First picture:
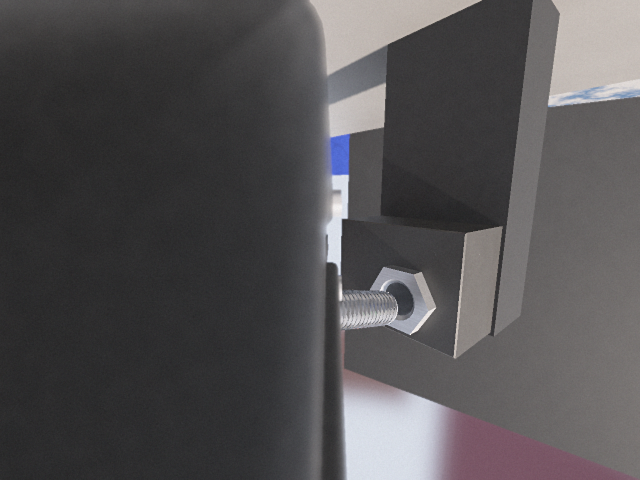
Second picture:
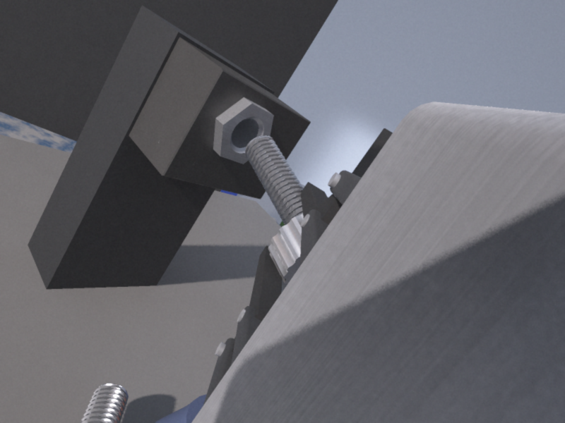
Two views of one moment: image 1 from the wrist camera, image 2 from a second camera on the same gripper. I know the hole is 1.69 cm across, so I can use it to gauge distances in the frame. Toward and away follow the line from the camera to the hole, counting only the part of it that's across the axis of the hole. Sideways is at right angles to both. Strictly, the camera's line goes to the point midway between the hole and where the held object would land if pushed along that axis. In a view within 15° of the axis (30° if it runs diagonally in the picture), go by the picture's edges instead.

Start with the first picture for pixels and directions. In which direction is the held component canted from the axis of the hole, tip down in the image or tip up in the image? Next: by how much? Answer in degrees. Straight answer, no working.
down, 10°
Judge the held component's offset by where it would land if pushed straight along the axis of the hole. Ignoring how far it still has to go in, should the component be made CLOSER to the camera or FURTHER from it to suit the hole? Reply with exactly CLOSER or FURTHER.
FURTHER
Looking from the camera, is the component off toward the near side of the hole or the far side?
Near side
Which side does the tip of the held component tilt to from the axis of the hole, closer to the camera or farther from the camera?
farther
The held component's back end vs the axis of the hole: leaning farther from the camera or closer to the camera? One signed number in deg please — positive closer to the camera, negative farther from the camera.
10
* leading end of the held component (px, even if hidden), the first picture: [383, 307]
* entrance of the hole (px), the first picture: [396, 299]
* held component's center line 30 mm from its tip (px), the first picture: [341, 309]
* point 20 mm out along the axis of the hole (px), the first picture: [370, 309]
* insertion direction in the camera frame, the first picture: [0.77, -0.10, 0.63]
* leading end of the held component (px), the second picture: [259, 146]
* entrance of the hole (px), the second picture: [247, 135]
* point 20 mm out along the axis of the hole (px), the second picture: [270, 155]
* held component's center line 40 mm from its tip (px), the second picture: [295, 208]
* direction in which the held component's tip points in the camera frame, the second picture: [-0.43, -0.76, 0.49]
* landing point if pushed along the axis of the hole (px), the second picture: [244, 134]
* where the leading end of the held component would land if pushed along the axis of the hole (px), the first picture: [400, 301]
